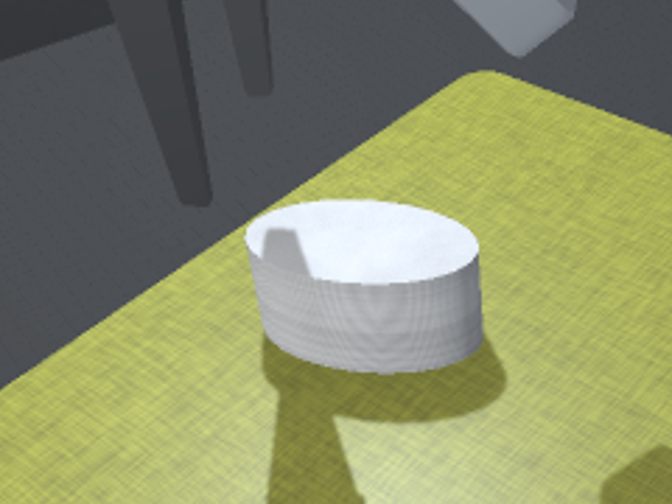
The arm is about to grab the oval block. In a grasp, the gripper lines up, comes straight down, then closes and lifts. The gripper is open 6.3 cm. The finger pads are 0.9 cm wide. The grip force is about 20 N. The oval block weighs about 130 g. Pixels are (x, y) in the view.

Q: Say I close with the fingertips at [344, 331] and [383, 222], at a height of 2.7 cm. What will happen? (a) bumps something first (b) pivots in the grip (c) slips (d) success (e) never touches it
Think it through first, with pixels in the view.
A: Way in: clear.
The fingers overlap it by 1.6 cm from their tips.
Width at the pads: 4.7 cm
Once gripped, the pads press on it head-on.
Weight: about 130 g
Center of mass: [367, 285], 0.0 cm horizontally from the middle of where it's gripped
The pads can hold that.
Answer: d
